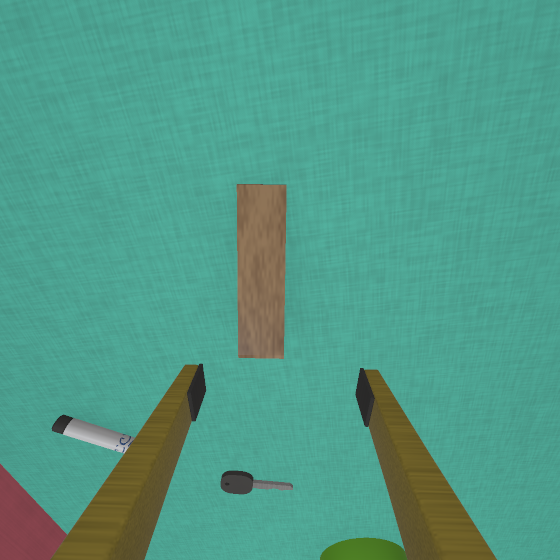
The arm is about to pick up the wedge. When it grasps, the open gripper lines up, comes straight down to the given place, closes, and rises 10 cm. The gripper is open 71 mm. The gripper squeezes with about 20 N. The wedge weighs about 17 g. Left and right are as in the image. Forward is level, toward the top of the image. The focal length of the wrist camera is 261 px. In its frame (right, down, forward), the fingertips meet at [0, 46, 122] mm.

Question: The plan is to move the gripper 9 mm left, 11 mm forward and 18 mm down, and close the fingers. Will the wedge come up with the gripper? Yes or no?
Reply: Yes
